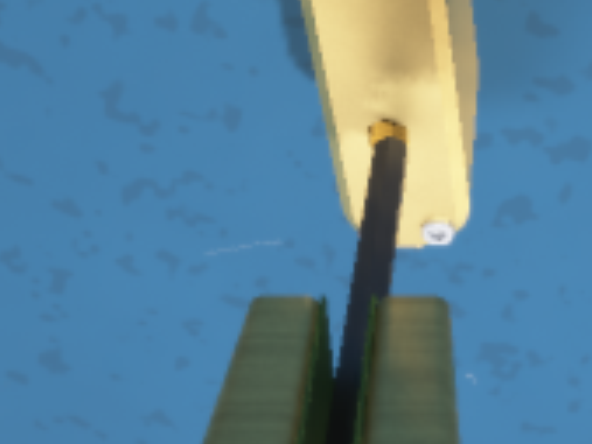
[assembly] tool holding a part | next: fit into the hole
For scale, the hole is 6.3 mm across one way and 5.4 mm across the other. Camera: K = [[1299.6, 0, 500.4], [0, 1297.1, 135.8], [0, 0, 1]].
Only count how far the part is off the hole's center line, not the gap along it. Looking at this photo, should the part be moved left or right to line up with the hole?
It should be moved left.
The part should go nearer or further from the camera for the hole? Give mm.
Further, 1.1 mm.
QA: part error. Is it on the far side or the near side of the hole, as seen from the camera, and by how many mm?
Near side, 1.1 mm
